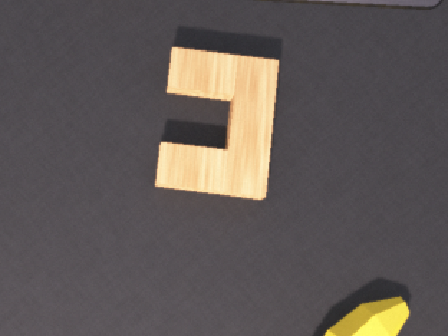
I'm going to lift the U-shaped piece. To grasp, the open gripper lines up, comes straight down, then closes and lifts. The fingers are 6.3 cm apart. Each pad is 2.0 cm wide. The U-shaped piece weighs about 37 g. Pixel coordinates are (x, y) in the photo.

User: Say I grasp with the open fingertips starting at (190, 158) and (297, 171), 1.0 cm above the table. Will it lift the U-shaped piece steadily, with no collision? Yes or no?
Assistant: No
